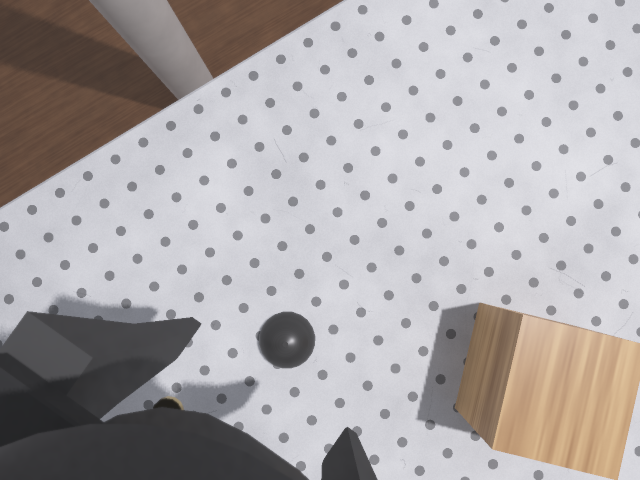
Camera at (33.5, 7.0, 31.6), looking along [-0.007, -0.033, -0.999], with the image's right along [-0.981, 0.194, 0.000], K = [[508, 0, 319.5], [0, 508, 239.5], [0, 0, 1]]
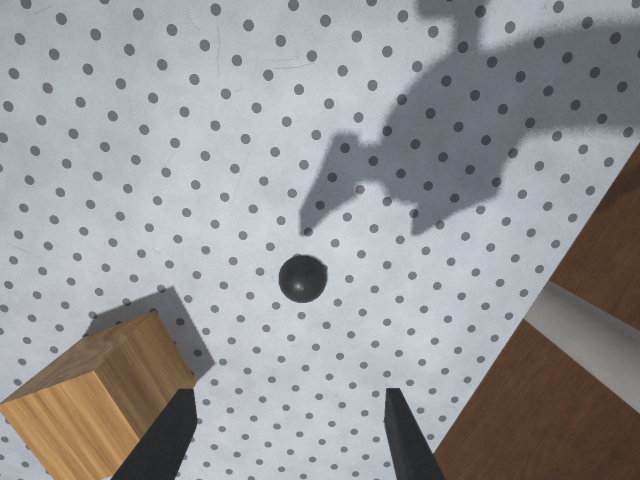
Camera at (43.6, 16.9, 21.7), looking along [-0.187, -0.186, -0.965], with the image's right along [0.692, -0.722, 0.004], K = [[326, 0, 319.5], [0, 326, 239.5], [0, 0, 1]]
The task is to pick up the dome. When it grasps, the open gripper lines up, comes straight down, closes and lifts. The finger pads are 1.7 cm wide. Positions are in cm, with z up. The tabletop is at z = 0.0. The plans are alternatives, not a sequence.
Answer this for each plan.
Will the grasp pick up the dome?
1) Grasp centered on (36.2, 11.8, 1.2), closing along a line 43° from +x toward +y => No
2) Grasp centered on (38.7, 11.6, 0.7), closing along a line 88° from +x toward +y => No
